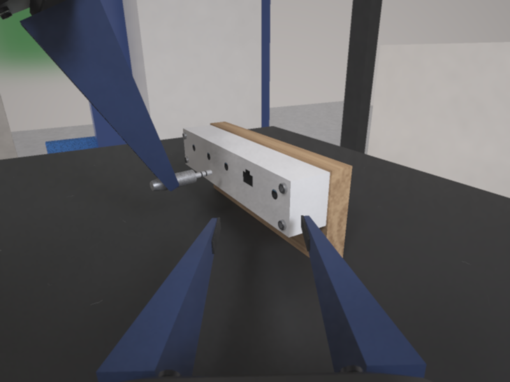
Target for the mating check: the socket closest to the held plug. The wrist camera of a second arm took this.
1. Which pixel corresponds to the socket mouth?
(226, 166)

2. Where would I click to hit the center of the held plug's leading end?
(211, 172)

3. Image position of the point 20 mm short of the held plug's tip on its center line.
(184, 178)

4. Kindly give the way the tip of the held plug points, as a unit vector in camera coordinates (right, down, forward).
[0.77, -0.24, 0.60]

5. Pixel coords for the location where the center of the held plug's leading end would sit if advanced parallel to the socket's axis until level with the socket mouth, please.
(226, 169)

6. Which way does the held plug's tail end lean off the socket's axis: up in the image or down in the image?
Down

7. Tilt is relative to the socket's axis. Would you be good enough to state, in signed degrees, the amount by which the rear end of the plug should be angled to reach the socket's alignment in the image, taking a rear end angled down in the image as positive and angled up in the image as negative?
-3°

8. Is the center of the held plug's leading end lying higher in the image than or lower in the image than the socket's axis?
Lower

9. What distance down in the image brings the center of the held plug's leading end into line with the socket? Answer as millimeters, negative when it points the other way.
-1.9

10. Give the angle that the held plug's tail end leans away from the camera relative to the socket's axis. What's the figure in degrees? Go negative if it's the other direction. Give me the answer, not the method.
-8
